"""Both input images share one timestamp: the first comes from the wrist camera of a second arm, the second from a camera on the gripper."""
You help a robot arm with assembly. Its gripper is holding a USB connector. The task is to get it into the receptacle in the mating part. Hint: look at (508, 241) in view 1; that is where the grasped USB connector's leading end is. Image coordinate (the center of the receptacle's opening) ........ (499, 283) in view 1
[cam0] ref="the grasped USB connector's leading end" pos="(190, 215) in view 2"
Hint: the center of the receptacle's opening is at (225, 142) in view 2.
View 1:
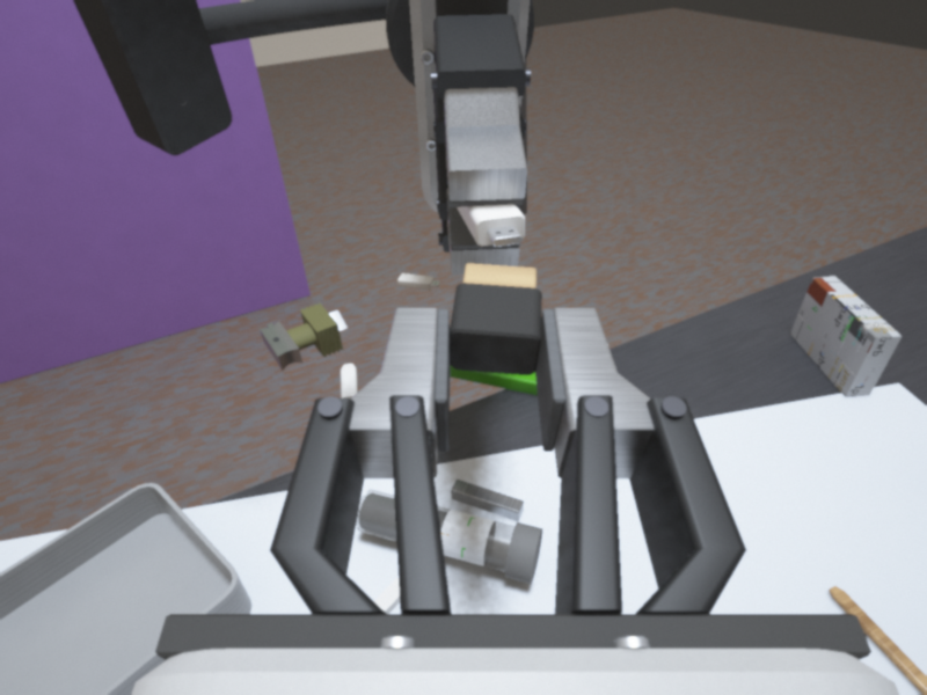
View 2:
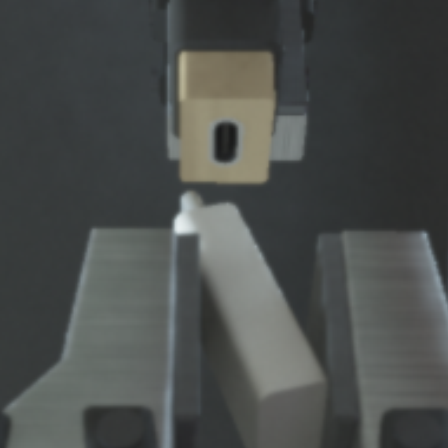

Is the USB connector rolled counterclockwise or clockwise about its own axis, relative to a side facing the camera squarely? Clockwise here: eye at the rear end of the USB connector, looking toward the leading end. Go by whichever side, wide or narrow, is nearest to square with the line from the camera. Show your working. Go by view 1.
Across its leading end, its midline runs from (493, 242) to (522, 239)
Square to the camera, that would run from (495, 250) to (520, 232)
So it's rolled about 31° counterclockwise
Final answer: counterclockwise

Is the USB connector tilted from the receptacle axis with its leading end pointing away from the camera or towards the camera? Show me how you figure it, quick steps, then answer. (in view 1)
Leading end at (508, 241)
20 mm back along its center line: (489, 214)
If it were straight, that would be at (511, 195)
The difference has a component of 16.1 px away from the camera
At about 2.84 px/mm, that's 16.1 / 2.84 = 5.7 mm
Its rear end leans asin(5.7 / 20) = 17° that way, so its leading end points towards the camera
Final answer: towards

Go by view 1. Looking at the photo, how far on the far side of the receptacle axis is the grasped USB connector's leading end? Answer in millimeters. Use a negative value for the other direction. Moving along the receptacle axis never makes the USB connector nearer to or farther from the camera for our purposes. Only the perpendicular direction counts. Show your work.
View 1: leading end at (508, 241), receptacle at (499, 283)
View 2: leading end at (190, 215), receptacle at (225, 142)
Let g be the gap along the axis, d the offset away from view 1's camera, and s the offset to the right in view 1
s ≈ 1.2 mm
In view 1 it looks 11.2 mm out along the axis: 0.7 g - 0.72 d = 11.2
In view 2 it looks -4.8 mm across the axis (right is positive): 1.0 d - 0.03 s = -4.8
Solving: g = 11.1 mm, d = -4.8 mm
Final answer: -4.8

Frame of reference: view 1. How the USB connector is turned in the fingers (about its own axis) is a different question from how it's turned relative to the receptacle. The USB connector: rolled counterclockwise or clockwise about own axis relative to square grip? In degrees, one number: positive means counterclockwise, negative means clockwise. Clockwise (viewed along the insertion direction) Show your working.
Across its leading end, its midline runs from (493, 242) to (522, 239)
Square in the fingers, that would run from (493, 243) to (522, 238)
So it's rolled about 1° counterclockwise
Final answer: 1

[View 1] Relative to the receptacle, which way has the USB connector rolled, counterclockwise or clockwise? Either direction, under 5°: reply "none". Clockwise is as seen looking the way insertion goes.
none

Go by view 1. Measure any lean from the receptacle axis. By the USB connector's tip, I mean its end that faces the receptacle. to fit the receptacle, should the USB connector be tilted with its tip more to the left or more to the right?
left
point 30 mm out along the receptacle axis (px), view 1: (506, 211)
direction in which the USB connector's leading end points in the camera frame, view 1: [0.21, 0.55, -0.81]
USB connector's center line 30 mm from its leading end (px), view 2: (263, 369)
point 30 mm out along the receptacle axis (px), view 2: (228, 336)
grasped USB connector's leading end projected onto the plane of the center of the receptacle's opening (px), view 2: (190, 147)
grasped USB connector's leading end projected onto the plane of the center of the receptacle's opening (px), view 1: (505, 269)
